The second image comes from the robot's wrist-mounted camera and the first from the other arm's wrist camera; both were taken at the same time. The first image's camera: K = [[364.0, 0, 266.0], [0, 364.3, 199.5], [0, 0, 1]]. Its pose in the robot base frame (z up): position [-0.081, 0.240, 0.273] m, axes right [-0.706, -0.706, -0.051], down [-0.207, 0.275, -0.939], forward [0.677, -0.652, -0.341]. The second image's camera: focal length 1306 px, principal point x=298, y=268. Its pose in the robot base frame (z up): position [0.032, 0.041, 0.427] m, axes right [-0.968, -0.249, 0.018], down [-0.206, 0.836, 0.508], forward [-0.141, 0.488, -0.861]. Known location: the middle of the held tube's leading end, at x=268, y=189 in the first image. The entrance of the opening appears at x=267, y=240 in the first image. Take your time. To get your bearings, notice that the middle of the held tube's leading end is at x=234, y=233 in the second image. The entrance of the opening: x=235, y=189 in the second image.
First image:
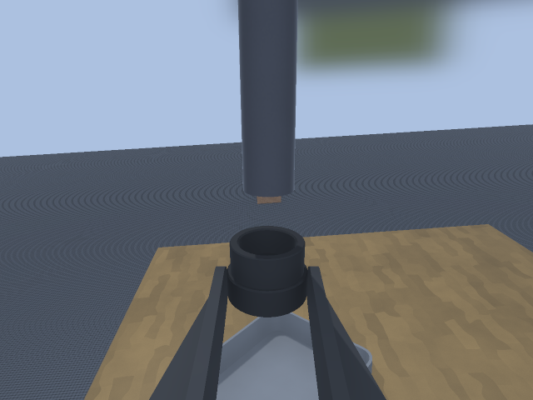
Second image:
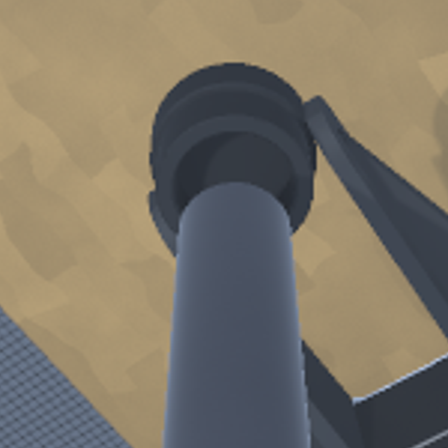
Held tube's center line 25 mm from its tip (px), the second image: x=235, y=306
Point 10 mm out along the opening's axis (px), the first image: x=267, y=217
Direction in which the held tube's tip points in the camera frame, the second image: [-0.05, -0.47, 0.88]
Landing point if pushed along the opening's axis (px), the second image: x=232, y=181
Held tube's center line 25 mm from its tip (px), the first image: x=268, y=121
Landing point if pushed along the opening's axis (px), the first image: x=268, y=238

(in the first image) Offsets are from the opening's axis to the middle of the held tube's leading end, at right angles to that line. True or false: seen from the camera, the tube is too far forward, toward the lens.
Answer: False

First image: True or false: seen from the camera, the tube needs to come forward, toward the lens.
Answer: True

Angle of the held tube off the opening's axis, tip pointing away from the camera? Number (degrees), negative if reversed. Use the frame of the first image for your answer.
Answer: -1

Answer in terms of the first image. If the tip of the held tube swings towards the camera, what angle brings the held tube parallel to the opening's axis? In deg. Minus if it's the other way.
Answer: -1

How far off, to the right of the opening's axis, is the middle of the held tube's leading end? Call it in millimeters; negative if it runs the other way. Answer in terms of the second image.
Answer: -0.4

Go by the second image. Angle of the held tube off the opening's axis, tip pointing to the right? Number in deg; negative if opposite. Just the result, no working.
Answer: 1
